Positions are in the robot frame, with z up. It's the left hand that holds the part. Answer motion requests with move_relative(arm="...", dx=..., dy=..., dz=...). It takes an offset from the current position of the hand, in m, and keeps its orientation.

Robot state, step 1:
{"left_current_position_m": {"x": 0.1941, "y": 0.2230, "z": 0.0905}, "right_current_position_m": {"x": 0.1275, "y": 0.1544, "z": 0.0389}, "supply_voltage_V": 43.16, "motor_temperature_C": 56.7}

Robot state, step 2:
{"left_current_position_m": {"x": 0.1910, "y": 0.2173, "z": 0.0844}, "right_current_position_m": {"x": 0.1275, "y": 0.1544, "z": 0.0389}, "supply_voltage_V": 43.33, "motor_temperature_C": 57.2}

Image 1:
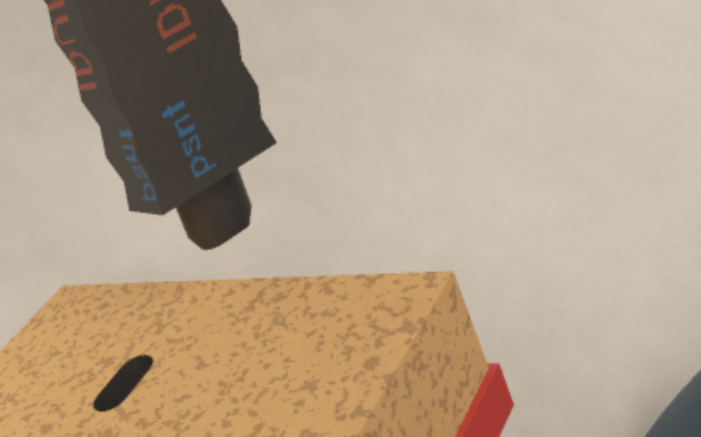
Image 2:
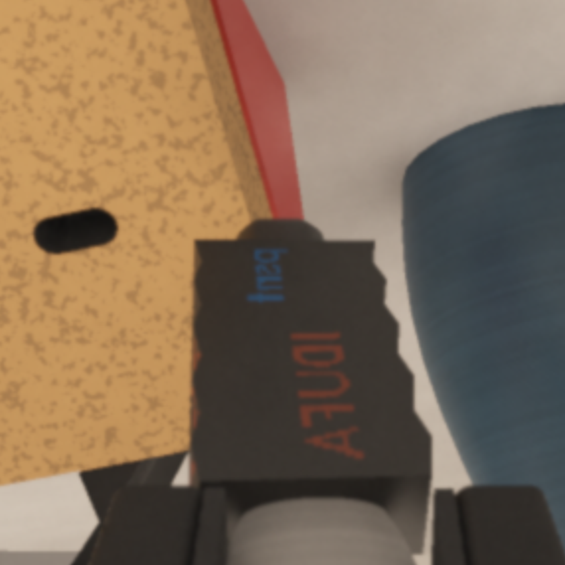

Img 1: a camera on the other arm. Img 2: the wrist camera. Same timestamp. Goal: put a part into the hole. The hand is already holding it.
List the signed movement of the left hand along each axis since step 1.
{"x": -0.0031, "y": -0.0057, "z": -0.0061}
